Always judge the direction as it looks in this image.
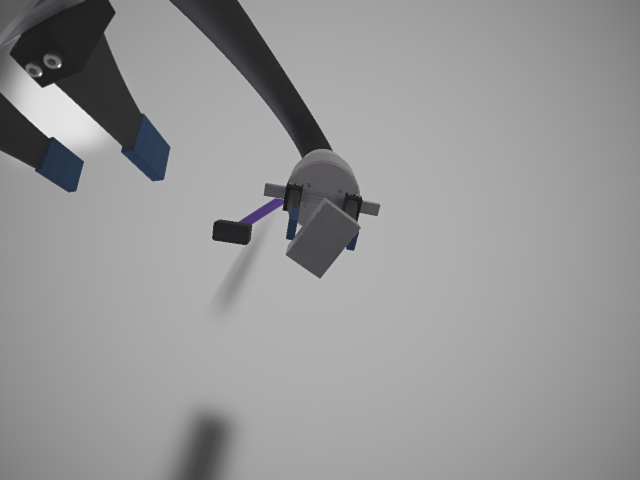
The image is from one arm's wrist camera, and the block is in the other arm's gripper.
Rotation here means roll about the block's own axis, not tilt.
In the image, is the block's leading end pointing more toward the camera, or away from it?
Toward
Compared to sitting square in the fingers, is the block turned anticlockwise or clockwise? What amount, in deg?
27 degrees clockwise
